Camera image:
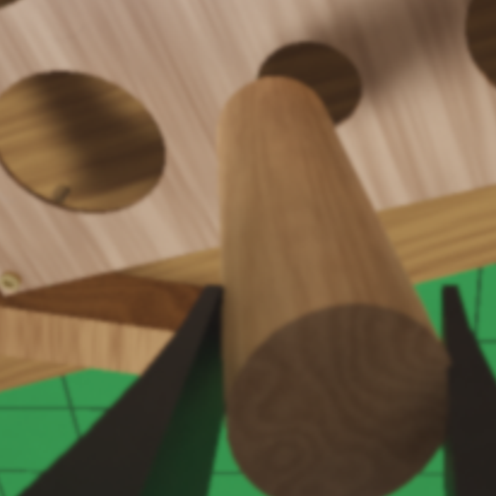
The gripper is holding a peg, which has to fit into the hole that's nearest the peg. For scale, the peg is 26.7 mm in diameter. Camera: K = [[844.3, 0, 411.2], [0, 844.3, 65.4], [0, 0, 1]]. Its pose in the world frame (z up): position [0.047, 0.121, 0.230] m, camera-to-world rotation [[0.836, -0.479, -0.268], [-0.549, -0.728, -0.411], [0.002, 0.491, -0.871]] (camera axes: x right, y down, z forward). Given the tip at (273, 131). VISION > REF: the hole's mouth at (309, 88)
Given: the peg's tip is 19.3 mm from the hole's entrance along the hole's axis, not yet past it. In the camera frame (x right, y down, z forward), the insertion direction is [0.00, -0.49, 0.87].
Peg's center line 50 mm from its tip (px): (293, 210)
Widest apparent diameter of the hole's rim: 107 px
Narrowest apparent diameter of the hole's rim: 91 px
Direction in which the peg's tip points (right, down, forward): [-0.23, -0.22, 0.95]
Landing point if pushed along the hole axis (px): (284, 89)
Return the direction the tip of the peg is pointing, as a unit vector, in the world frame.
[-0.34, -0.11, -0.93]
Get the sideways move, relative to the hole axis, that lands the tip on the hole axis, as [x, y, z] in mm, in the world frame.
[5.6, -3.2, 0.0]
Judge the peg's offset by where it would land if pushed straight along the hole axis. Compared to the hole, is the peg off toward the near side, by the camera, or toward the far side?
Toward the far side, 2.0 mm.
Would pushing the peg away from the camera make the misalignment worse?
Yes
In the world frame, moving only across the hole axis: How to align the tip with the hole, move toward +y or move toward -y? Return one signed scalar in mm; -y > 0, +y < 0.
3.2
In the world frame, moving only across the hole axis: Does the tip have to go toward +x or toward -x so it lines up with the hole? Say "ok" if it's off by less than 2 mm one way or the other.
+x
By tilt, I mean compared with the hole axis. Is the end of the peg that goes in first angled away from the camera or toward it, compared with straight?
away
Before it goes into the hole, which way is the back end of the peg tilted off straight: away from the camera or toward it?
The back end is tilted 19° toward the camera.
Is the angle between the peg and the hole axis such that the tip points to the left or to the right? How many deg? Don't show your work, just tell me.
Left, 9 degrees
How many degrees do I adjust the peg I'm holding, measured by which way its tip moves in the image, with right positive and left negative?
9°
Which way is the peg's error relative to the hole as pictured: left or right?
Left
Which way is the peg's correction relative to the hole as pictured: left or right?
Right
